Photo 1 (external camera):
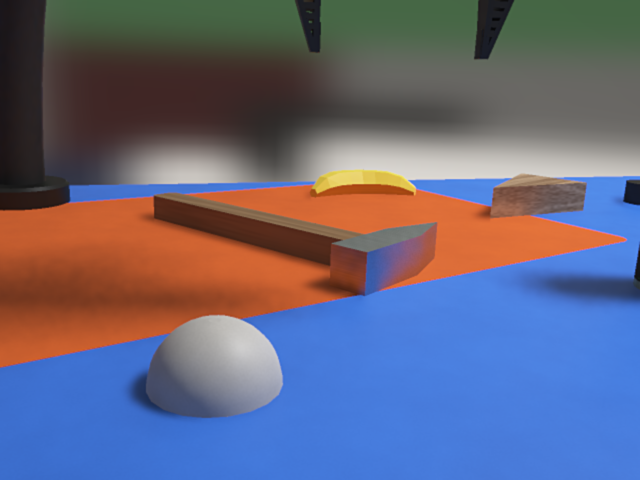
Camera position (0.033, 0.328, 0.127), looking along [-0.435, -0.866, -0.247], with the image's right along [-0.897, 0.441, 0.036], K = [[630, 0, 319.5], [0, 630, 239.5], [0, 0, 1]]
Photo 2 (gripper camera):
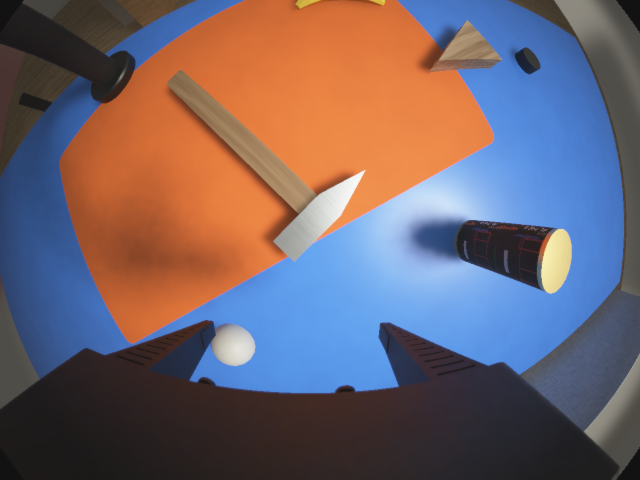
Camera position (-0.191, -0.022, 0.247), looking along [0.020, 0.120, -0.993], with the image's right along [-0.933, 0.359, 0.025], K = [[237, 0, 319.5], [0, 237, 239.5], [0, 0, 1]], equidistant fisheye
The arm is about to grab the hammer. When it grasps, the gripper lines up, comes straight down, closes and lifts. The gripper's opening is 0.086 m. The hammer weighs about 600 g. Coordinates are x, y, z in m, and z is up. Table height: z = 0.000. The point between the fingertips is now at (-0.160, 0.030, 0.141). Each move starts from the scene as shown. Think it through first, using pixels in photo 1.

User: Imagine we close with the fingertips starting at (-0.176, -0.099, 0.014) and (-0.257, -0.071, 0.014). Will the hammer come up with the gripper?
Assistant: Open fingertips: (313, 230) and (421, 231)
Their height above the table: 0.014 m
Way in: a finger hits the hammer at (312, 222).
Answer: No

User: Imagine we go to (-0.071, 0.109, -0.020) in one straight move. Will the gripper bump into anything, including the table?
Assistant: Path of the gripper's tip: (398, 55) to (302, 431)
Height above the table: 0.141 m to -0.020 m
After 0.148 m, a finger hits the dome at (225, 319).
Answer: Yes.
